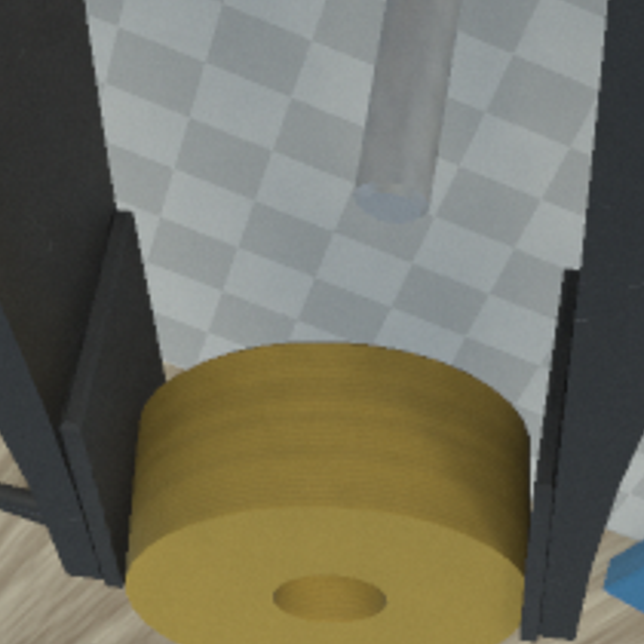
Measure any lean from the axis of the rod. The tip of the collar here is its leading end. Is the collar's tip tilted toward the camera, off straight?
No.

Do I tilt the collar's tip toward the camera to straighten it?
Yes.

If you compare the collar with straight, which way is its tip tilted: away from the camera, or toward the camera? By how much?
Away from the camera, 8 degrees

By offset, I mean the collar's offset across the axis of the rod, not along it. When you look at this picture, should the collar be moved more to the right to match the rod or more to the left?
right

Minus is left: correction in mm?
1.2 mm

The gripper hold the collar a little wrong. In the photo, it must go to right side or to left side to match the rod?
Right side

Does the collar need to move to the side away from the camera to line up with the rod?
Yes

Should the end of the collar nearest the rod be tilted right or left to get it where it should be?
right

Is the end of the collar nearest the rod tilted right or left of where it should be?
left

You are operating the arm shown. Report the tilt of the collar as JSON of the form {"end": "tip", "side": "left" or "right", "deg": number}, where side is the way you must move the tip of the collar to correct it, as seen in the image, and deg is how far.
{"end": "tip", "side": "right", "deg": 6}
